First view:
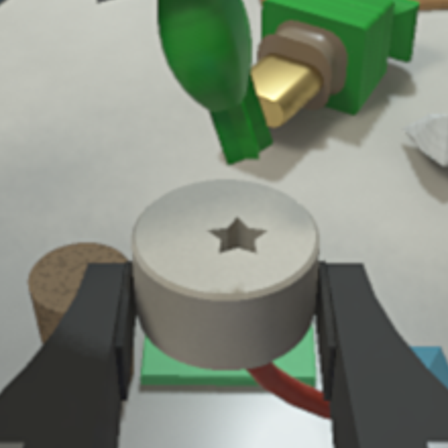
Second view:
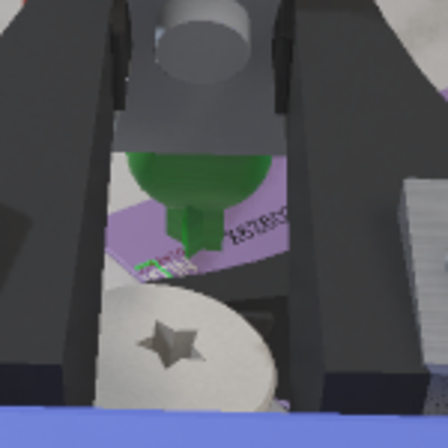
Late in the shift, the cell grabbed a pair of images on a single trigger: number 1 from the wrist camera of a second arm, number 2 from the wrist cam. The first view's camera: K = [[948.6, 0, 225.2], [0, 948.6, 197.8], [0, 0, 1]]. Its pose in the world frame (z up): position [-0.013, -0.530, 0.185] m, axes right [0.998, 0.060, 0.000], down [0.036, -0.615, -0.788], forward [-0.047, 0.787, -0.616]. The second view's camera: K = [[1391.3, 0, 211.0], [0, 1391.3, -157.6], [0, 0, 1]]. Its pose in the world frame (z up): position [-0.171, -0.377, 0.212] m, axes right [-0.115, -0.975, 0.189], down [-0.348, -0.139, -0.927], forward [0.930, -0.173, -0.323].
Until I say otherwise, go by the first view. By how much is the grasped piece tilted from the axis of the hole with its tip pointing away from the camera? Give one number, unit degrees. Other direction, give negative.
-12

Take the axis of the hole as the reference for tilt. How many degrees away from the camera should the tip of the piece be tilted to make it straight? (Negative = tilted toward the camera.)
12°

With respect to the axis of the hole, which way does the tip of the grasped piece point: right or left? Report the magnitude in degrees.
right, 18 deg

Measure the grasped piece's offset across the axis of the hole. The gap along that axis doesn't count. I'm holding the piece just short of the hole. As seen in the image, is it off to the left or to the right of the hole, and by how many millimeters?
To the right, 1 mm

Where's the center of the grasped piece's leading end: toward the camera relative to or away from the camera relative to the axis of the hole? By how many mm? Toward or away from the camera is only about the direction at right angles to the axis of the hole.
toward, 1 mm

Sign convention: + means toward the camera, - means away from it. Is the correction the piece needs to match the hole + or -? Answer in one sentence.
The correction is -.

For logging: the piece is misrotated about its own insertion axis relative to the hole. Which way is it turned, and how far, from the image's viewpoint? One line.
clockwise 9 degrees
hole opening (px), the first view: [237, 236]
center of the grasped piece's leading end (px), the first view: [247, 153]
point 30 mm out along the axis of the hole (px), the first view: [239, 72]
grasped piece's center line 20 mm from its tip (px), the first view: [205, 28]
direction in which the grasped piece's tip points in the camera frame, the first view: [0.31, 0.86, 0.40]
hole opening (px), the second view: [172, 344]
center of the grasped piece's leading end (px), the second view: [197, 235]
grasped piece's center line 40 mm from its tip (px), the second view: [202, 27]
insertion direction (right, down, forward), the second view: [-0.17, 0.93, 0.33]
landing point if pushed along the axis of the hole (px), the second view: [176, 337]
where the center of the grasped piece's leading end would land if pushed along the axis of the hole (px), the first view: [245, 239]
